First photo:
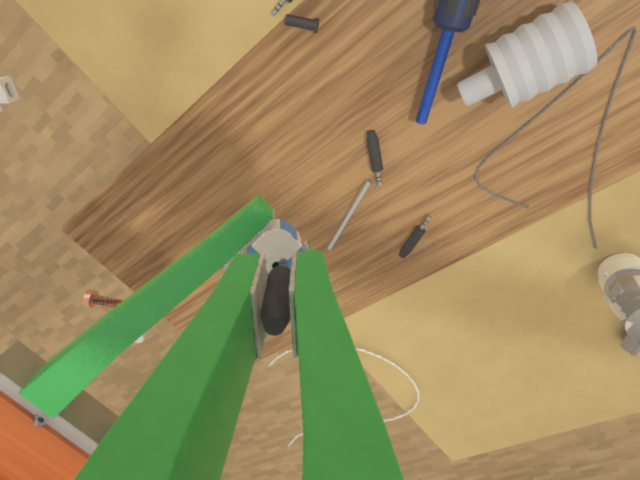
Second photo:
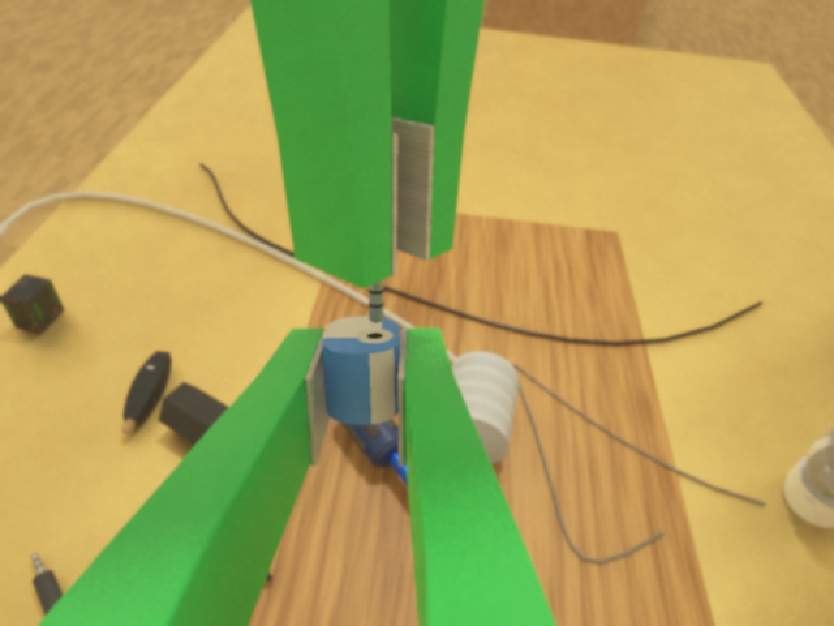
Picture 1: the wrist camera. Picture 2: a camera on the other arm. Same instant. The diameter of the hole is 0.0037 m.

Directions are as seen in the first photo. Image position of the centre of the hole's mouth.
[276, 266]
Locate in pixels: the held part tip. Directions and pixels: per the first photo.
[283, 262]
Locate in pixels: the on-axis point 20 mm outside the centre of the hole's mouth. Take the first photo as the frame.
[276, 284]
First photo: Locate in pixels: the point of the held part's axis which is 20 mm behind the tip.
[280, 285]
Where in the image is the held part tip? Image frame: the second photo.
[376, 320]
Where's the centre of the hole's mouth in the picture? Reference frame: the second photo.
[374, 336]
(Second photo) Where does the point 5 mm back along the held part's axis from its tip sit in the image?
[376, 301]
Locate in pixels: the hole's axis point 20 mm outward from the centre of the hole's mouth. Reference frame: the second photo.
[372, 252]
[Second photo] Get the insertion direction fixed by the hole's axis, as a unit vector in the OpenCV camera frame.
[0.00, 0.93, 0.37]
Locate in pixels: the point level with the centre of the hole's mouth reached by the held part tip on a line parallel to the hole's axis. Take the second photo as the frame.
[376, 330]
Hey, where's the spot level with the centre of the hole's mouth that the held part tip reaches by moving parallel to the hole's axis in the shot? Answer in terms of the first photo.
[283, 260]
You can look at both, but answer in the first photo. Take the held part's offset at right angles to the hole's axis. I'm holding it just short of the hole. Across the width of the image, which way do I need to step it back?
To the left.
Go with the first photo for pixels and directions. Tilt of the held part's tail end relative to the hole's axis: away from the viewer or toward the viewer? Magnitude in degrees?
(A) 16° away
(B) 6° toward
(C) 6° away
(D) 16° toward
C
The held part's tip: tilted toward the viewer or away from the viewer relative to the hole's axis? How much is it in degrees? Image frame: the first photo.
6° toward
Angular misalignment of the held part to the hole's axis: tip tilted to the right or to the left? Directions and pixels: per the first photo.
Right
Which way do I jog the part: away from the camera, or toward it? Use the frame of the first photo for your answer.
away
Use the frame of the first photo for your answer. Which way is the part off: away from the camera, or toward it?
toward
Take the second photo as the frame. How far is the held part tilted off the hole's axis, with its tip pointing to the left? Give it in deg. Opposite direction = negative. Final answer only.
+1
